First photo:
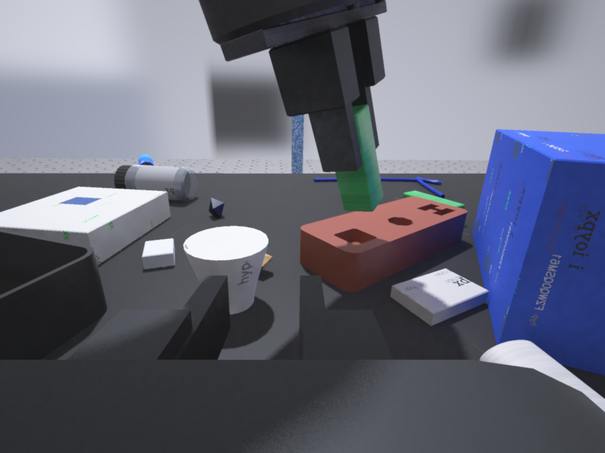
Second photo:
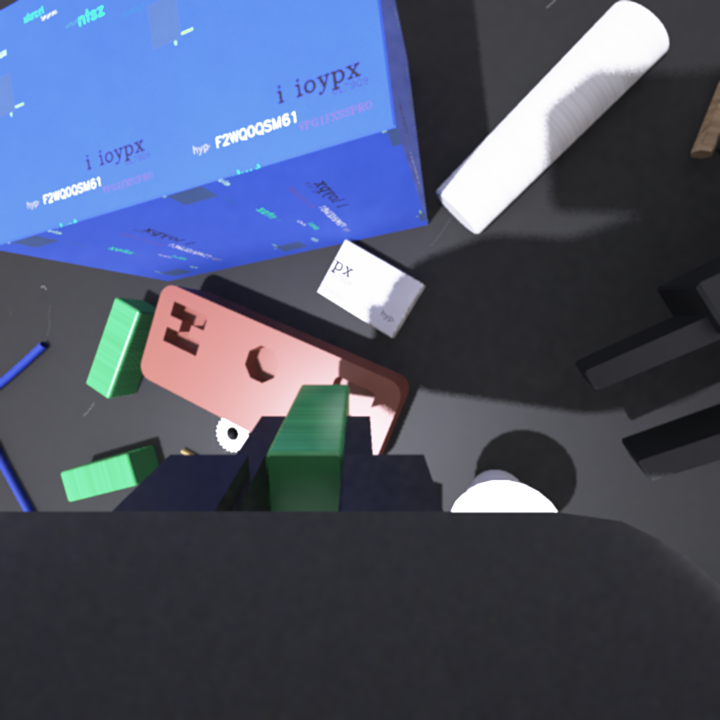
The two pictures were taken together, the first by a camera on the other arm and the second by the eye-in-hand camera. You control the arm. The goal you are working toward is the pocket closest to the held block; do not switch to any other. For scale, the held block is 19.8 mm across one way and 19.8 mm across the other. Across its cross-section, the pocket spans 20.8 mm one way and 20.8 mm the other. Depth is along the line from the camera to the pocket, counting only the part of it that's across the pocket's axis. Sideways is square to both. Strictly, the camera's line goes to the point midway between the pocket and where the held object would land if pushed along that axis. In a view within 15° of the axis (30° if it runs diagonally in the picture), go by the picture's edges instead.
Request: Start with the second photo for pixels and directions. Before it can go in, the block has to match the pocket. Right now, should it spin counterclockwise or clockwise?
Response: clockwise
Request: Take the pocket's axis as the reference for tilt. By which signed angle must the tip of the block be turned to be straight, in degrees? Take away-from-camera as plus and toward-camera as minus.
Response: -9°
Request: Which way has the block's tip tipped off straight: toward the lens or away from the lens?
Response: Away from the lens, by 9°.
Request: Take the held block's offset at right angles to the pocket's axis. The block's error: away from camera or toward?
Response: Away from the camera.
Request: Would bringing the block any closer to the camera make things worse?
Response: No
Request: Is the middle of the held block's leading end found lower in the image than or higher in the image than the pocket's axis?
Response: Higher
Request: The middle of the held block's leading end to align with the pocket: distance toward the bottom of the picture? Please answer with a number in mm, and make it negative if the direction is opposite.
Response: 4
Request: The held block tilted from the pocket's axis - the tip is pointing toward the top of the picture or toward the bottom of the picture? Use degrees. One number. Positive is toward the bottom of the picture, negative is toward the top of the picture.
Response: -16
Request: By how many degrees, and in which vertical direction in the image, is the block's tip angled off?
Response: 16° up
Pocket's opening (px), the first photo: [355, 236]
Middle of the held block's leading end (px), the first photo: [363, 203]
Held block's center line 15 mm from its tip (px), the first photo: [359, 182]
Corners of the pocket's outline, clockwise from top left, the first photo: [332, 234], [354, 227], [378, 237], [356, 245]
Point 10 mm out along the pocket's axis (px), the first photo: [356, 221]
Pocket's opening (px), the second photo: [347, 404]
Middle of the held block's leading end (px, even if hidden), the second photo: [325, 406]
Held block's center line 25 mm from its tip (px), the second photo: [318, 433]
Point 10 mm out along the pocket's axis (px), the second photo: [340, 408]
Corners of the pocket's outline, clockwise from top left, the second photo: [335, 375], [376, 393], [359, 434], [320, 415]
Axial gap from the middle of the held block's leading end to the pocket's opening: 22 mm
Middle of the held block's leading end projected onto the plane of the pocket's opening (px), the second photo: [342, 398]
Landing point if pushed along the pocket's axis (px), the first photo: [360, 235]
